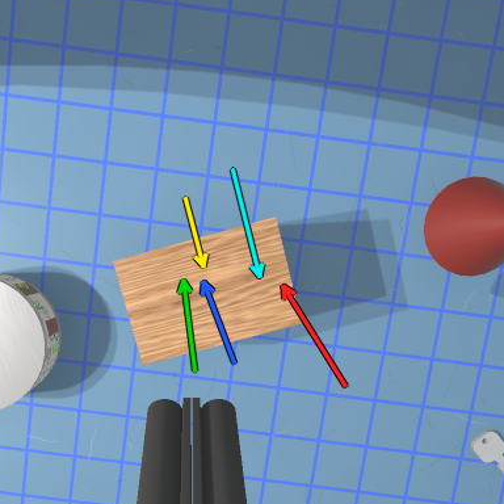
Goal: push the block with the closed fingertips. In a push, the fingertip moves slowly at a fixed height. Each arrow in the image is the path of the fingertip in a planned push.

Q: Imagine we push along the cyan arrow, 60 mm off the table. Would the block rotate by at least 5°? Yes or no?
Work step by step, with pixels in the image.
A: The push goes from (233, 169) to (259, 276).
In the image, it goes mostly down.
The center of mass is at (205, 288).
The push's line passes right of the center of mass.
Pushing down, right of the center of mass, turns it clockwise.
Answer: Yes
